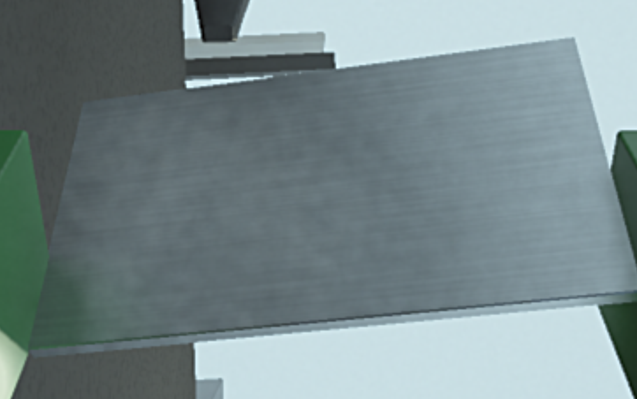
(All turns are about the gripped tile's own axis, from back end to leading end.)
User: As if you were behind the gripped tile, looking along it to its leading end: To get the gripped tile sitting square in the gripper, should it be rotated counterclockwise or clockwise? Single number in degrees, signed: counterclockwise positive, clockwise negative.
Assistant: -11
